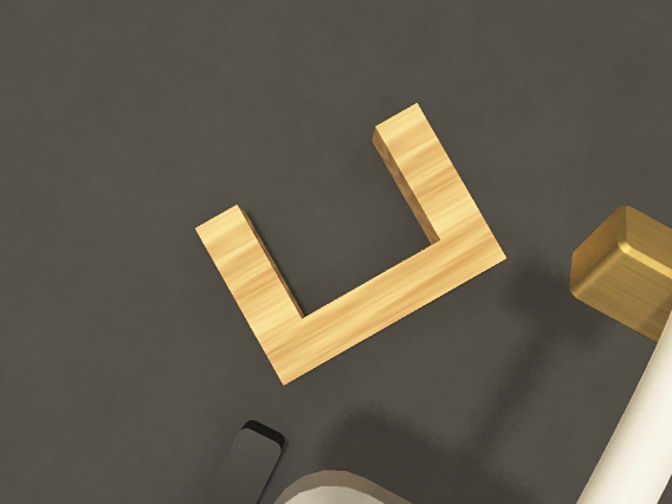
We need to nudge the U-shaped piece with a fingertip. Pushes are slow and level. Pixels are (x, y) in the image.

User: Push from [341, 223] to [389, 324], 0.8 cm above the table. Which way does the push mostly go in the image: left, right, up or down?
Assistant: down

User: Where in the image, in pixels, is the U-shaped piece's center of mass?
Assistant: [359, 262]

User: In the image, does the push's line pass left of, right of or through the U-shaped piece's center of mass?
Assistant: Through it

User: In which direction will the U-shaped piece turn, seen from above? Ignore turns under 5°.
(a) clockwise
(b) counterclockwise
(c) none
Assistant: c
